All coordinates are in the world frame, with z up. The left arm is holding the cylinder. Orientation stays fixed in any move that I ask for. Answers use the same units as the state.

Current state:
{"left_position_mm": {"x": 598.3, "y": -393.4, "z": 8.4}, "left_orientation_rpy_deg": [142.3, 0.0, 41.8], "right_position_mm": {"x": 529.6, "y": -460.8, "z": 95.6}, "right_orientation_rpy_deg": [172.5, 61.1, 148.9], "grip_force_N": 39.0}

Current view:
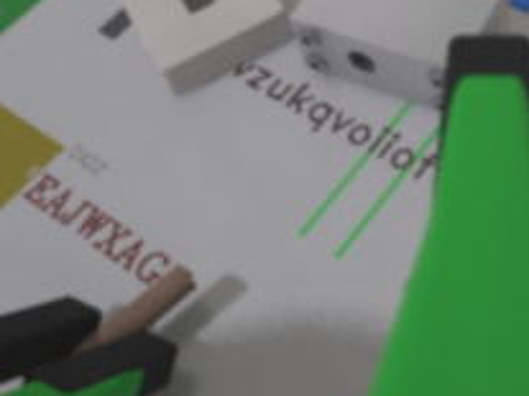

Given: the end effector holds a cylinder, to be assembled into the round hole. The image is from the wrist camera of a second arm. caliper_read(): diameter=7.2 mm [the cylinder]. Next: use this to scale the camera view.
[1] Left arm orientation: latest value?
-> [142.3, 0.0, 41.8]
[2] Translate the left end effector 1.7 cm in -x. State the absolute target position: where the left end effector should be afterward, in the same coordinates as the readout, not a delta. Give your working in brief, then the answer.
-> Now at {"x": 598.3, "y": -393.4, "z": 8.4}
Move by {"x": -17.0, "y": 0.0, "z": 0.0}
x: 598.3 - 17.0 = 581.3
y: -393.4 + 0.0 = -393.4
z: 8.4 + 0.0 = 8.4
Answer: {"x": 581.3, "y": -393.4, "z": 8.4}
